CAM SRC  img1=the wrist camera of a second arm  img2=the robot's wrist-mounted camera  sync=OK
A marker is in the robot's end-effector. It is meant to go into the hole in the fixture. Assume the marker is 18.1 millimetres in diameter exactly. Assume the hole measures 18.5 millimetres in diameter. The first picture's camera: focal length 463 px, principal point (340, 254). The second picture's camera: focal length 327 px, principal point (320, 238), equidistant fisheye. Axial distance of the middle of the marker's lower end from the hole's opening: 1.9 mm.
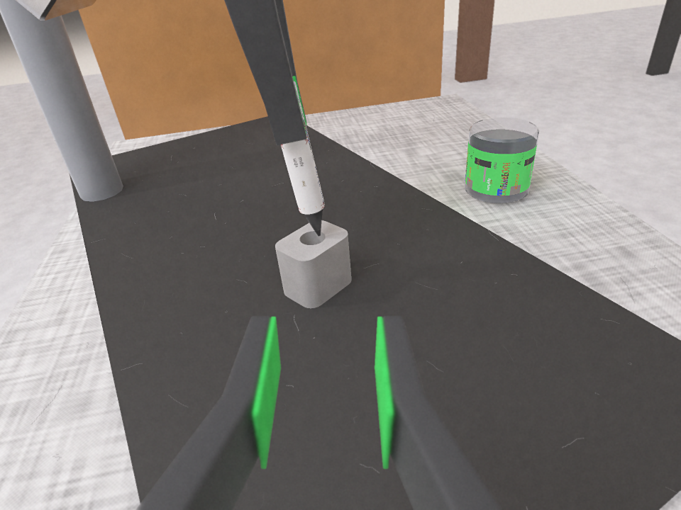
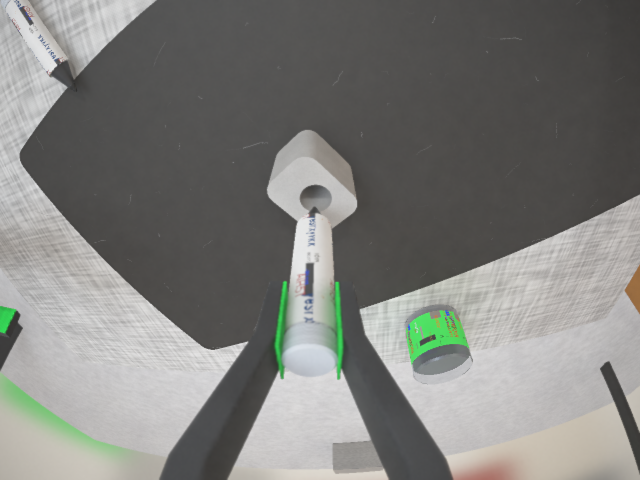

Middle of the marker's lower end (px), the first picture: (319, 235)
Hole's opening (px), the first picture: (312, 237)
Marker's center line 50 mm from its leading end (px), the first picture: (302, 172)
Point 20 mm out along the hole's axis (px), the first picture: (309, 213)
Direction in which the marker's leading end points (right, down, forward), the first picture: [0.19, 0.80, 0.57]
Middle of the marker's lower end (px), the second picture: (314, 207)
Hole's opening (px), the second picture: (315, 198)
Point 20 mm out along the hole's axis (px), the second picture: (315, 218)
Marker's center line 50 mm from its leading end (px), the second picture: (312, 259)
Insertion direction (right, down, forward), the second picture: [0.00, -0.63, 0.78]
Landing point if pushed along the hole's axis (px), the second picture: (314, 206)
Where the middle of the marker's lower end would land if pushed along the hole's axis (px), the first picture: (319, 237)

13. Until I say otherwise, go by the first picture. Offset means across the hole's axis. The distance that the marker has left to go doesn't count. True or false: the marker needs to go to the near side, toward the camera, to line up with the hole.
False

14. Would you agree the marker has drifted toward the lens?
Yes

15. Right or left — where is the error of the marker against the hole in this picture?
Right

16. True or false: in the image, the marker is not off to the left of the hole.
True

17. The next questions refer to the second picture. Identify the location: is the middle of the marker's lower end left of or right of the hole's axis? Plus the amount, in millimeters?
Left, 0.5 mm
